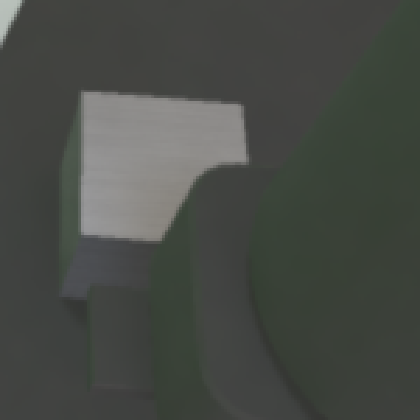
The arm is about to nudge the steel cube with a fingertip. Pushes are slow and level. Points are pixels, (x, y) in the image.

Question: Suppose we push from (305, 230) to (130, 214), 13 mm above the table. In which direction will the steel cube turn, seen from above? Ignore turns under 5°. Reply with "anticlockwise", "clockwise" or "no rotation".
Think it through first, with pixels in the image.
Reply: In the image, it goes mostly left.
The center of mass is at (146, 203). Projected to the push's height, it's at (141, 215).
The push's line passes through the center of mass.
Pushing left, through the center of mass, slides it with almost no turn.
Answer: no rotation
